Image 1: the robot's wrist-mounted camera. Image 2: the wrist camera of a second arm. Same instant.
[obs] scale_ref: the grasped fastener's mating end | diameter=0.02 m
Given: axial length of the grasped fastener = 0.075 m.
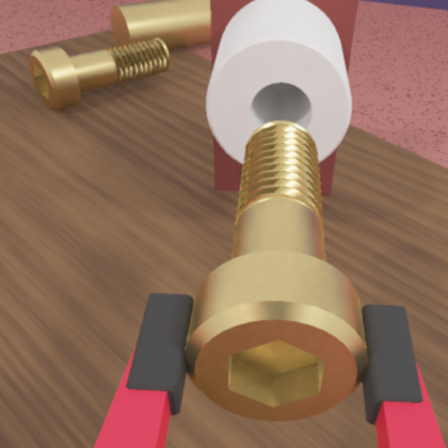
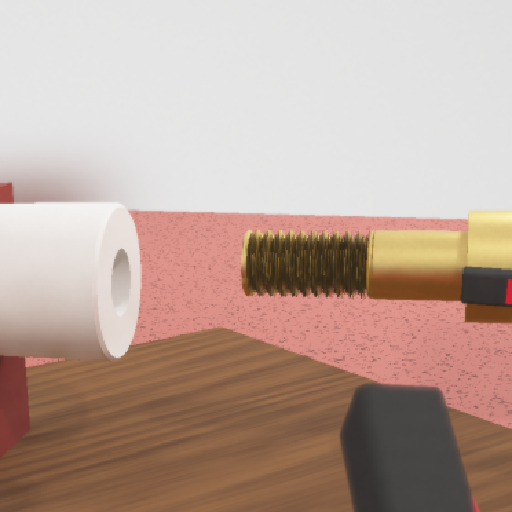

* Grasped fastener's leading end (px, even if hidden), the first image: x=281, y=152
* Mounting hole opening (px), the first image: x=281, y=112
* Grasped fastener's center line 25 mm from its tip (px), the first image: x=279, y=205
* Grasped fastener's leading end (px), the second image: x=246, y=263
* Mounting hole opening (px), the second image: x=121, y=282
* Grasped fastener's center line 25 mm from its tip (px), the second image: x=333, y=264
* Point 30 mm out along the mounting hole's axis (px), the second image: x=218, y=284
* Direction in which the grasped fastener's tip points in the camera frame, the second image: [-0.95, -0.03, 0.32]
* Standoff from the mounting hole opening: 38 mm
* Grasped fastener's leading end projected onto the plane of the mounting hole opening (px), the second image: x=120, y=261
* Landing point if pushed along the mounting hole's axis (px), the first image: x=282, y=93
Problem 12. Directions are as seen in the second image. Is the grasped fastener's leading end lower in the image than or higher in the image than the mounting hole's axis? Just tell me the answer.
Higher
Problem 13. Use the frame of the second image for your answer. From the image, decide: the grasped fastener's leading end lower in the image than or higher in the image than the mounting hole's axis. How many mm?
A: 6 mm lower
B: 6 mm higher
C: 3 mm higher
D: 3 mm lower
B
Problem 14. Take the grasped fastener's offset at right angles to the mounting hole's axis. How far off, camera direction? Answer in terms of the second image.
1 mm too close to the camera.
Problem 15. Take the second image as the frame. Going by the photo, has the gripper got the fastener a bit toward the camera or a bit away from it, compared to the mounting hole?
A bit toward the camera, 1 mm.
